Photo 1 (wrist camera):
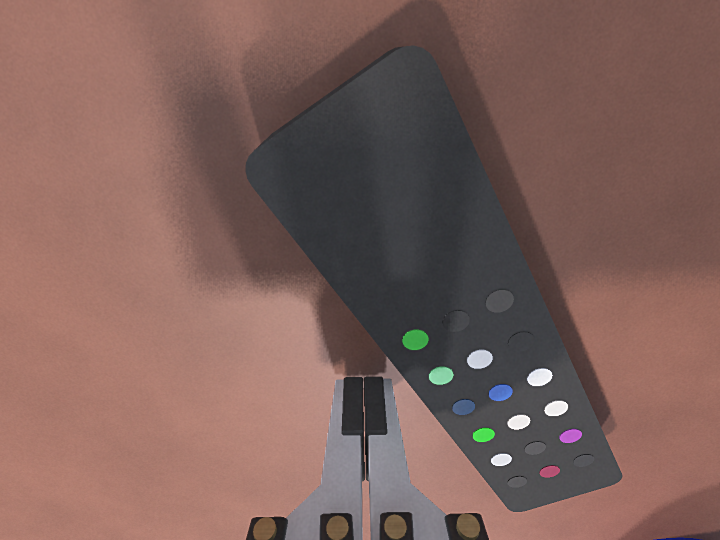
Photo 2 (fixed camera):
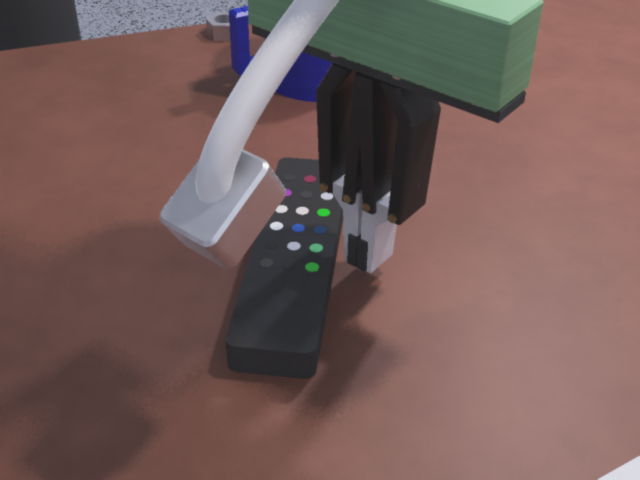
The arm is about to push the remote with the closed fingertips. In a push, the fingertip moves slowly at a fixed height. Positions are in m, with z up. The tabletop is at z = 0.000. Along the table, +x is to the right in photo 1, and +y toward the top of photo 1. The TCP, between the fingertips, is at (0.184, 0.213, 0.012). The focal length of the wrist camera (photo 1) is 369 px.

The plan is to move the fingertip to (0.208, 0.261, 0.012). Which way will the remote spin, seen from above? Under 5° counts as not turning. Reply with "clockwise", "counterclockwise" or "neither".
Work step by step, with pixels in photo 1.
The push goes from (363, 401) to (457, 276).
In photo 1, it goes mostly up.
The center of mass is at (476, 346). Projected to the push's height, it's at (479, 354).
The push's line passes left of the center of mass.
Pushing up, left of the center of mass, turns it clockwise.
Answer: clockwise
